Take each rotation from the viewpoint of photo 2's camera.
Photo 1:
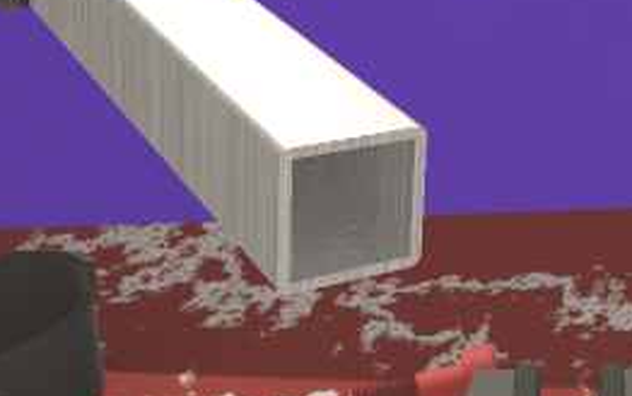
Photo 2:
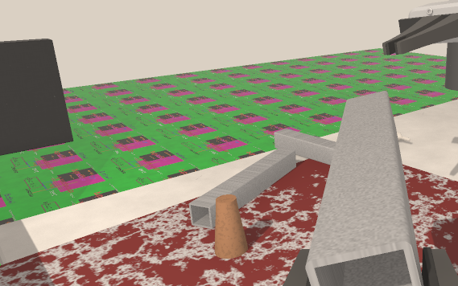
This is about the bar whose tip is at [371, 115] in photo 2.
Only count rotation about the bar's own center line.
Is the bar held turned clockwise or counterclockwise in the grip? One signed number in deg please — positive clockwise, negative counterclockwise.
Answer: -13
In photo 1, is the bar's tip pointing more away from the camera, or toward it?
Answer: Toward
